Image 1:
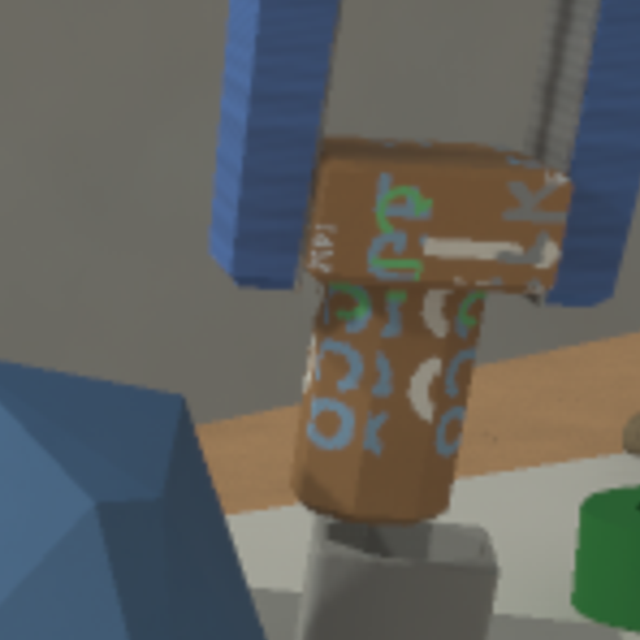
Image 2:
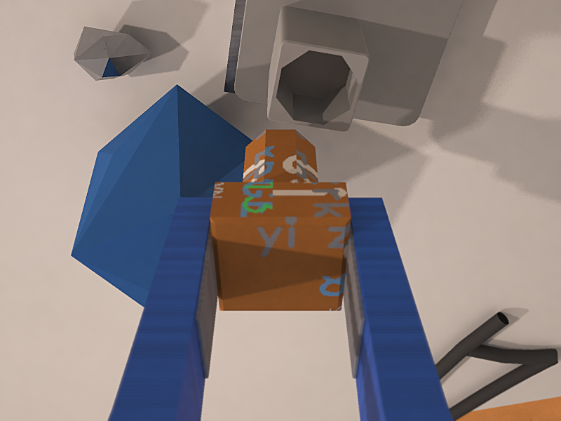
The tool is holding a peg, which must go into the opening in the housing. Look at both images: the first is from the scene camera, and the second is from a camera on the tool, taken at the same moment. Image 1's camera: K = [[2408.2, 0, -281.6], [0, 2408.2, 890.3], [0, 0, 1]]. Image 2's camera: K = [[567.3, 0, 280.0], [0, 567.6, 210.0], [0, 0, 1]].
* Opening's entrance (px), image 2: (316, 89)
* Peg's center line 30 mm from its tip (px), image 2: (280, 237)
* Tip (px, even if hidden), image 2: (280, 156)
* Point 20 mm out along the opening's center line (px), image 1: (432, 375)
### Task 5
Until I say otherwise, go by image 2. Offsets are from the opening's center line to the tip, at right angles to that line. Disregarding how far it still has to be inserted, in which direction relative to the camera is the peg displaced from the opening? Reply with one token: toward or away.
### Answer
away
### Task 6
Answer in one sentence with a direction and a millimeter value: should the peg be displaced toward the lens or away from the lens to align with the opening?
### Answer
It should be displaced 14 mm toward the lens.
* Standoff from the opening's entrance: 7 mm
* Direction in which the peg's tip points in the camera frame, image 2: [0.00, -0.63, 0.77]
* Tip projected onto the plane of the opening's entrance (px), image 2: (280, 140)
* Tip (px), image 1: (366, 508)
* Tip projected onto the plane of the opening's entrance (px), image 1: (356, 568)
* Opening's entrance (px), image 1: (404, 539)
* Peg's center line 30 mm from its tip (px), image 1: (409, 242)
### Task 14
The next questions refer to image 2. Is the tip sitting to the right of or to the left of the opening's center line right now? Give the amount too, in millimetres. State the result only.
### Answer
Left, 10 mm
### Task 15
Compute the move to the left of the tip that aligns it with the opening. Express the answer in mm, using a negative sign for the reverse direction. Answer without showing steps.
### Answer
-10
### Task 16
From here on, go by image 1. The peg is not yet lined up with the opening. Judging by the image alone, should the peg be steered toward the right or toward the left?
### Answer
Toward the right
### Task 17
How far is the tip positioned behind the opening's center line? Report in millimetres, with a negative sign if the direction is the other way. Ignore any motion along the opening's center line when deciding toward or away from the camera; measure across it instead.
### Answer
-16
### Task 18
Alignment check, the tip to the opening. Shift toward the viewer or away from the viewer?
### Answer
Away
